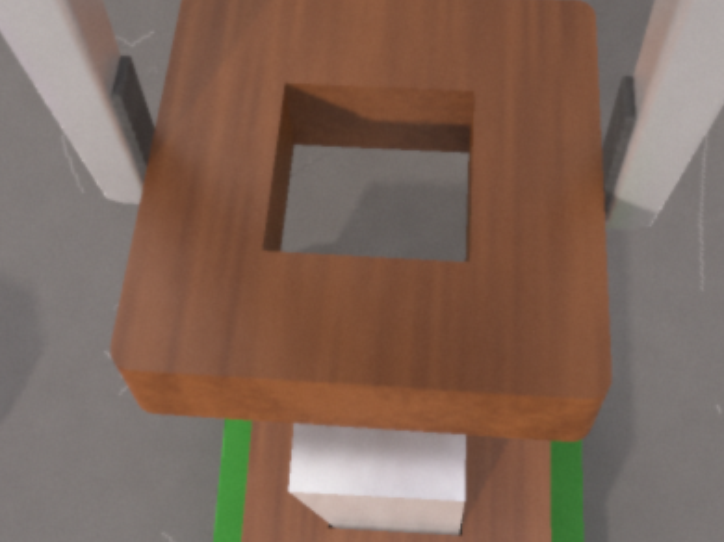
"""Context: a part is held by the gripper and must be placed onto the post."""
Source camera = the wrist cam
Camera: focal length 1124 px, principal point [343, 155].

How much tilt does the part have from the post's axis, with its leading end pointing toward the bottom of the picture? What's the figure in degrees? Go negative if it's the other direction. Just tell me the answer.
10
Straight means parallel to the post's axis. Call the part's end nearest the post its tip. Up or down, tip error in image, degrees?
Down 10°
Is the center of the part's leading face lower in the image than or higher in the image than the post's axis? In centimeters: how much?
higher, 1.88 cm
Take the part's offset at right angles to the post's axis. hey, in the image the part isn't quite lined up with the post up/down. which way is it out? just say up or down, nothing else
up
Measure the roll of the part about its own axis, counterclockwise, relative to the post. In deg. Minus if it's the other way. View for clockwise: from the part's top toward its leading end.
-1
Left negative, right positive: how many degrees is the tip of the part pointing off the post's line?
-2°
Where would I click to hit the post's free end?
[380, 407]
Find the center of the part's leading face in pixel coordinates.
[374, 225]
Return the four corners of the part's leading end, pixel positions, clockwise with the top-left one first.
[200, 51], [580, 66], [593, 444], [132, 413]
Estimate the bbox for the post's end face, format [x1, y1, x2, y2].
[288, 319, 468, 501]
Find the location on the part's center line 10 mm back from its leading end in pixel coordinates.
[372, 180]
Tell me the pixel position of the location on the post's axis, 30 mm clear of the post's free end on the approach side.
[362, 351]
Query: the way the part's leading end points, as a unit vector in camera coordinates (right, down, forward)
[0.04, 0.53, 0.85]
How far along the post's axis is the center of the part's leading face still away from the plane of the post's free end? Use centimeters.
Unclear from nearly end-on: probably 0.00 to 1.30 cm. A look from the side would help.
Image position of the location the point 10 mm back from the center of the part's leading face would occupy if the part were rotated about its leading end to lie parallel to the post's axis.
[369, 195]
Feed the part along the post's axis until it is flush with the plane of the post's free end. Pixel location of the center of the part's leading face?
[379, 250]
